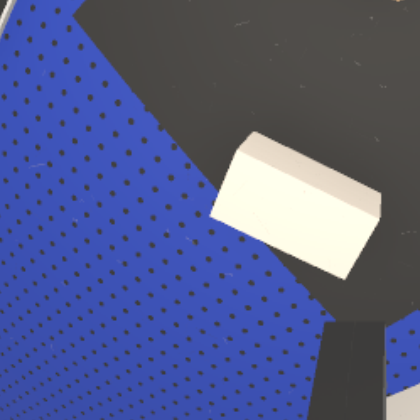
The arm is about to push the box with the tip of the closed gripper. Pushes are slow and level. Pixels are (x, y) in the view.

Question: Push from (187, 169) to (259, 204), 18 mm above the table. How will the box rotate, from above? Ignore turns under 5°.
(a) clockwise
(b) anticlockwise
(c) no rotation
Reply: b
